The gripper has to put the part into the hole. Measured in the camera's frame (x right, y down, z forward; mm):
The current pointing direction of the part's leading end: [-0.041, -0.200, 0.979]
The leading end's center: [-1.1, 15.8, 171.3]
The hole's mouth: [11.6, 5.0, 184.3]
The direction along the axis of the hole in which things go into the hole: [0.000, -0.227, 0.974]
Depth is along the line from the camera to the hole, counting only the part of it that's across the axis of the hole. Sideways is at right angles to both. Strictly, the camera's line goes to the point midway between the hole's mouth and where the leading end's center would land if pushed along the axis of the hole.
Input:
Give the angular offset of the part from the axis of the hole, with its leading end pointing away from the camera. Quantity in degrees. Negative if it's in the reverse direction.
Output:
+1.3
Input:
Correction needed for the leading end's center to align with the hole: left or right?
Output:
right
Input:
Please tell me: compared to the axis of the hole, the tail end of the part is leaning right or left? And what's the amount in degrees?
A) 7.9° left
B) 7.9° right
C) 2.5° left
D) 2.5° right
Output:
D
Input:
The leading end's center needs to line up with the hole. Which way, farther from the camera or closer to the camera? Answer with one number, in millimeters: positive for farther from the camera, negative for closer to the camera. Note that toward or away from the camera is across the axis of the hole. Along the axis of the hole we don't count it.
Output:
-6.2
